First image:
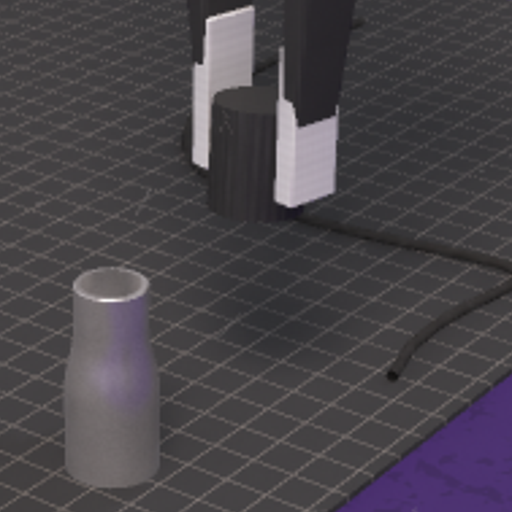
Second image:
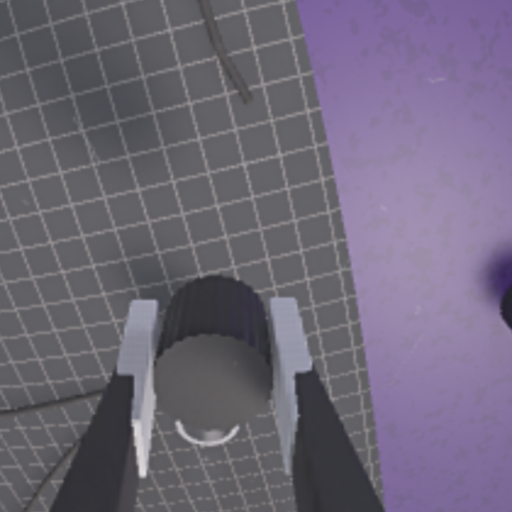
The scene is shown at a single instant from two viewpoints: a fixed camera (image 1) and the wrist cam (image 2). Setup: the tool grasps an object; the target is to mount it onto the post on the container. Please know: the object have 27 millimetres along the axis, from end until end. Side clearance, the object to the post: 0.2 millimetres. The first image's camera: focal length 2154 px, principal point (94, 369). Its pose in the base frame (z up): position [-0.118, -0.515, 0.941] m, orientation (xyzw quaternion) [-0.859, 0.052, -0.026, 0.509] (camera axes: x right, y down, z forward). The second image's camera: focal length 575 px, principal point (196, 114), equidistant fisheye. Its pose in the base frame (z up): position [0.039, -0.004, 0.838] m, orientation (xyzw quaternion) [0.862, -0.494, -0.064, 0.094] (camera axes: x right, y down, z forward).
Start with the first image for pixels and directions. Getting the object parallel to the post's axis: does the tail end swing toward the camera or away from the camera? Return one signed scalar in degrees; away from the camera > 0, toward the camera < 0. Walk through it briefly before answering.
Leading end at (255, 206)
20 mm back along its center line: (260, 128)
If it were straight, that would be at (257, 130)
The difference has a component of 2.8 px away from the camera
At about 1.6 px/mm, that's 2.8 / 1.6 = 1.7 mm
Its tail end leans asin(1.7 / 20) = 5° that way, so its leading end points toward the camera
Answer: -5
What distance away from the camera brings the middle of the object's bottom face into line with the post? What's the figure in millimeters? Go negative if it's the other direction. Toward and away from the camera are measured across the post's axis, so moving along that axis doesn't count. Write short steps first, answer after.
The first image: leading end at (255, 206), post at (111, 283)
The second image: leading end at (216, 319), post at (207, 424)
Let g be the gap along the axis, d the offset away from the first image's camera, and s the offset to the right in the first image
s ≈ 34.1 mm
In the first image it looks 18.6 mm out along the axis: 0.9 g + 0.44 d - 0.02 s = 18.6
In the second image it looks -24.9 mm out along the axis: 0.69 g - 0.46 d - 0.55 s = -24.9
Solving: g = 8.6 mm, d = 26.2 mm
Answer: -26.2
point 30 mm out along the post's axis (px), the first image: (110, 166)
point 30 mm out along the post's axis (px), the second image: (207, 504)
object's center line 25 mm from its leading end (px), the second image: (212, 379)
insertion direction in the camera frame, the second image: [0.02, -0.23, 0.97]
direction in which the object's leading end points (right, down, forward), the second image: [0.06, -0.14, 0.99]
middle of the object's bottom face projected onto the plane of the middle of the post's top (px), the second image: (216, 301)
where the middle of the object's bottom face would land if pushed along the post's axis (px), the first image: (254, 238)
